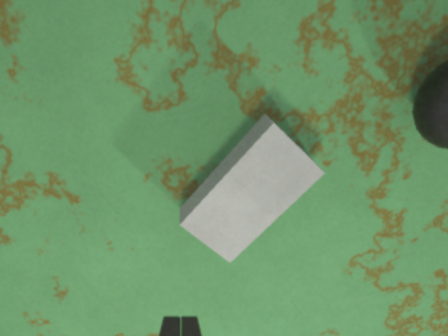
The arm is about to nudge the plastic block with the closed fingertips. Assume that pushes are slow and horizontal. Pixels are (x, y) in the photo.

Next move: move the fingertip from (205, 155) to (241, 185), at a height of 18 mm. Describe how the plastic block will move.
It slides along with almost no turn.
